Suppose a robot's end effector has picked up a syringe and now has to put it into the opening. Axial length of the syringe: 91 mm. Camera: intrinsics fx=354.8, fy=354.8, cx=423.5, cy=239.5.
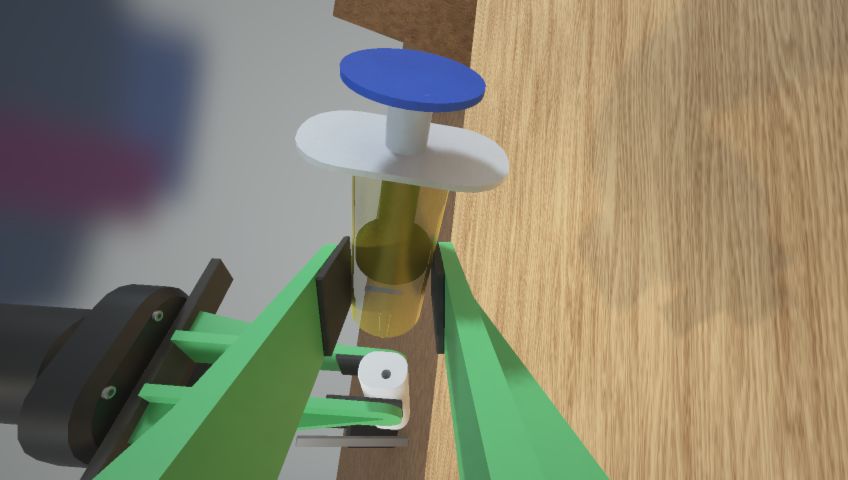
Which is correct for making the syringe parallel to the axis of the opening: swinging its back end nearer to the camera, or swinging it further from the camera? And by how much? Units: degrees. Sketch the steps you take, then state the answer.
If it were straight, the syringe would be seen about 28° from end-on
It's seen about 32° from end-on
Its back end leans 32 - 28 = 4° further from the camera, so its tip points nearer to the camera
So: nearer, 4°

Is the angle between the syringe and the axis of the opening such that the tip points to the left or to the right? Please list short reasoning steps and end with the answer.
Tip at (382, 334)
50 mm back along its center line: (395, 232)
If it were straight, that would be at (369, 242)
The difference has a component of 27.4 px to the right
At about 3.85 px/mm, that's 27.4 / 3.85 = 7.1 mm
Its back end leans asin(7.1 / 50) = 8° that way, so its tip points to the left
So: left

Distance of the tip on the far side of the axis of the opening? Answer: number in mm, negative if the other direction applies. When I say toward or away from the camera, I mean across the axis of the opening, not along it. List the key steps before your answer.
Tip at (382, 334), opening at (386, 374)
Gap along the axis ≈ 29.2 mm
Pushed straight in, it lands at (387, 367)
Its miss has a component of 6.7 px further from the camera
Scale that way ≈ 2.33 px/mm
Offset = 6.7 / 2.33 = 2.9 mm
So: 2.9

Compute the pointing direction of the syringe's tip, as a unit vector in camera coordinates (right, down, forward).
[-0.14, 0.72, 0.68]

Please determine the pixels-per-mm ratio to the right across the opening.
2.4

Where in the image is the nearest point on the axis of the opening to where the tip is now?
(380, 342)
